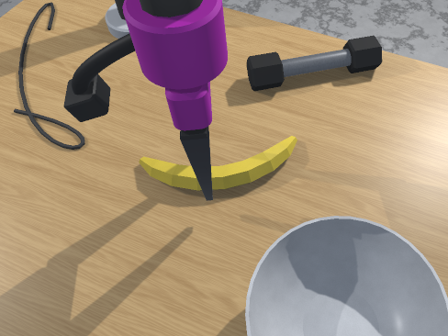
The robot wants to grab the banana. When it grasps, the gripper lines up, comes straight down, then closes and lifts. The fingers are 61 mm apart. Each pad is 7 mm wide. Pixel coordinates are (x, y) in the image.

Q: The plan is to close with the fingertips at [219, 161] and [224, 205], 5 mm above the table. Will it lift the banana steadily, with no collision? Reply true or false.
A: true
